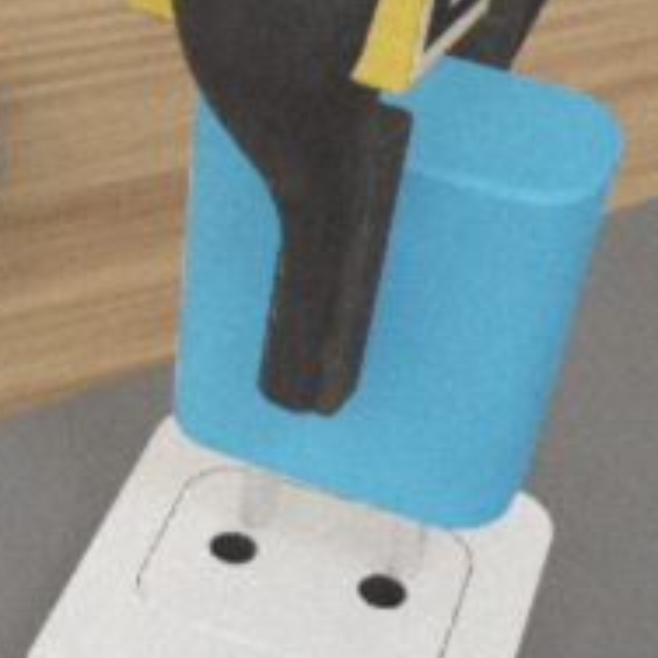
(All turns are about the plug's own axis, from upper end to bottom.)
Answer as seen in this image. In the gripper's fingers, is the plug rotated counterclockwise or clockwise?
Counterclockwise
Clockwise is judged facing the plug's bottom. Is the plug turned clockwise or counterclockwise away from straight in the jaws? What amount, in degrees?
Clockwise, 5.1°
